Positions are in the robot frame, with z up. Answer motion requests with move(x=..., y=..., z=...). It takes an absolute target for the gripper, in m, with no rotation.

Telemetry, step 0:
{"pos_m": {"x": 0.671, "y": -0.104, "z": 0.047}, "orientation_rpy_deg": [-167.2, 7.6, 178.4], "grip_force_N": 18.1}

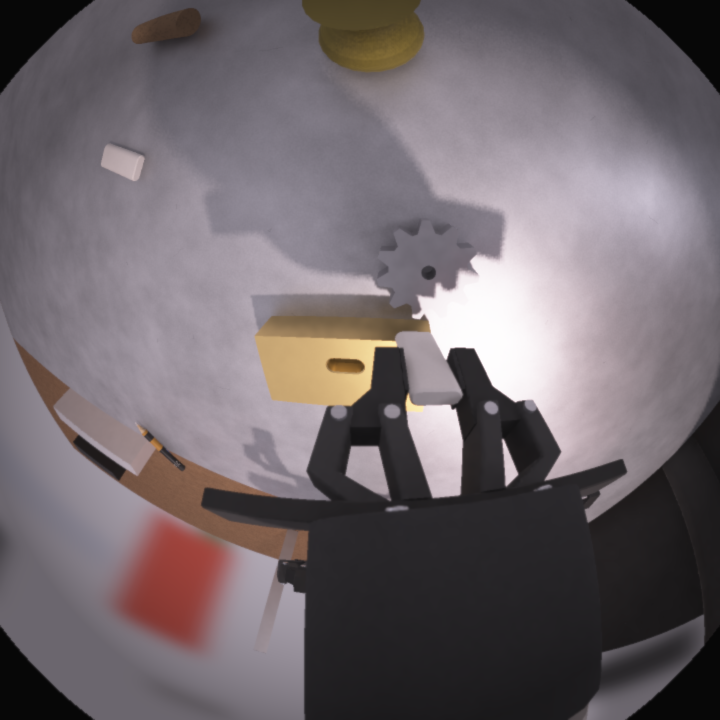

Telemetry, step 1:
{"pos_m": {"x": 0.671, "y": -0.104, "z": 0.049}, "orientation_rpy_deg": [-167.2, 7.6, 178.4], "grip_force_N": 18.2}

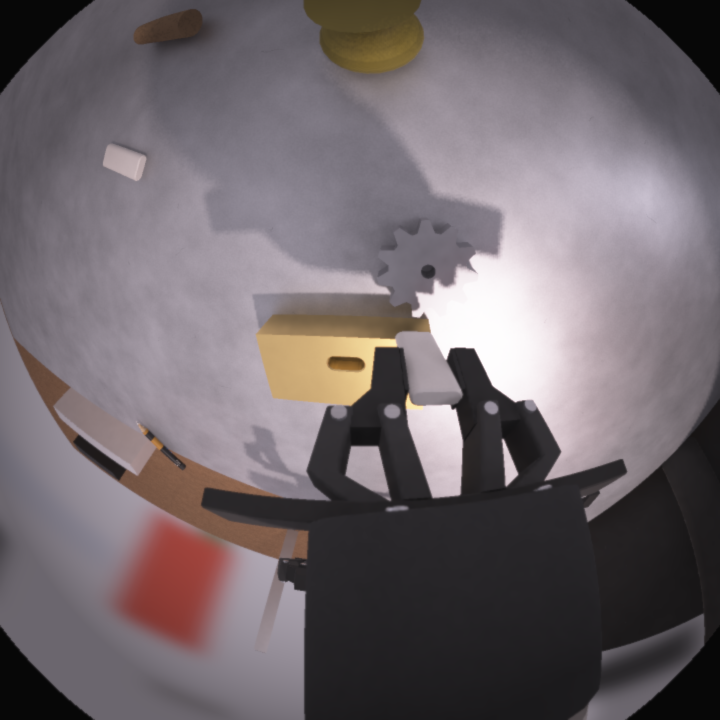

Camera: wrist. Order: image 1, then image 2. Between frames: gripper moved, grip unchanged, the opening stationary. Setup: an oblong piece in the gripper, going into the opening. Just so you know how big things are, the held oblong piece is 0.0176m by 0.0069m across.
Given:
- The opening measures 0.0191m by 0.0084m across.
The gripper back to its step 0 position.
move(x=0.671, y=-0.104, z=0.047)

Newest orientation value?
[-167.2, 7.6, 178.4]
